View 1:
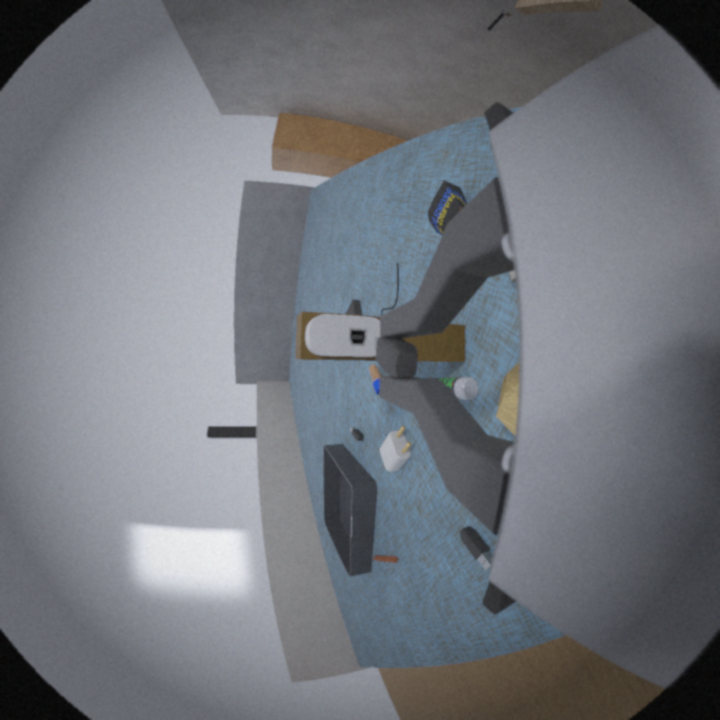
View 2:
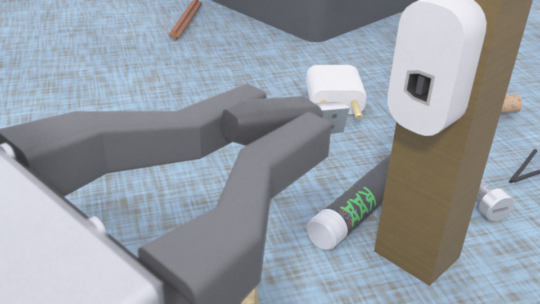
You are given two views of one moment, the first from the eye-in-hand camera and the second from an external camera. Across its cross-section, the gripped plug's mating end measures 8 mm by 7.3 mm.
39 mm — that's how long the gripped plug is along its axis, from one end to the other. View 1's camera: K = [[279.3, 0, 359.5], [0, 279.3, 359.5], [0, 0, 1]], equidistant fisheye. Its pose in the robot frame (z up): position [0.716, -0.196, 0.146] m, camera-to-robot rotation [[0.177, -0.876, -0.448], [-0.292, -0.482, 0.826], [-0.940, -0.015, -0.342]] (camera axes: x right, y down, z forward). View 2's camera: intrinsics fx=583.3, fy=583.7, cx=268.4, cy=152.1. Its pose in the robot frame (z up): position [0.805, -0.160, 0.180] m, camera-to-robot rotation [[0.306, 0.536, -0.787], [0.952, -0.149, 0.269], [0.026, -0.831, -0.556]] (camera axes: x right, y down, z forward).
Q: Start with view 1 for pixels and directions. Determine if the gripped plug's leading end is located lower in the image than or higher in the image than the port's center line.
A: Lower

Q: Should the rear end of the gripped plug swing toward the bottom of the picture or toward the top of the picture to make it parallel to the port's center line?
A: Up

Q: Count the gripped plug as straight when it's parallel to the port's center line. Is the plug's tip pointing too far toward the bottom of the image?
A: No

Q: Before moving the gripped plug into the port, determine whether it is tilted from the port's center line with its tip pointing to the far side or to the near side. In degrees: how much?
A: Far side, 14°

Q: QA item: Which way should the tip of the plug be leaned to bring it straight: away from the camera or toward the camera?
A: The tip should be leaned 14° toward the camera.

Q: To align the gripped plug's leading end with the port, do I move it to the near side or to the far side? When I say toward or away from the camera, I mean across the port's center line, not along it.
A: Far side

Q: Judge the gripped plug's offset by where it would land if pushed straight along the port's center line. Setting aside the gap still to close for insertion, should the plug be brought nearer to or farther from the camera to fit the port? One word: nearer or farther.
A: farther

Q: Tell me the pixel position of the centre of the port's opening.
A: (357, 337)

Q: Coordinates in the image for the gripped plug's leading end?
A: (382, 345)

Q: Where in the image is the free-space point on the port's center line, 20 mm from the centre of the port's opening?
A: (371, 335)

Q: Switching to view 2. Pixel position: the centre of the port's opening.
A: (418, 86)

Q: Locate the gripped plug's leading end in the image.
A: (339, 115)

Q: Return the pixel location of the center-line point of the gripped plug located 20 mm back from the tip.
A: (287, 120)

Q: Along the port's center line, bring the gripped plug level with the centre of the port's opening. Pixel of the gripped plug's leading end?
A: (404, 80)

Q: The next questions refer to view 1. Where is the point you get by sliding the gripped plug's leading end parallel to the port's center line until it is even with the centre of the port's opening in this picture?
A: (357, 346)

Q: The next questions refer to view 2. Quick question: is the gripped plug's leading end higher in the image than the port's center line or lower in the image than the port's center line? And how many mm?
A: Higher, 4.0 mm

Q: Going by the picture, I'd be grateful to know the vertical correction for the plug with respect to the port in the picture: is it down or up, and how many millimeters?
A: Down, 4.0 mm
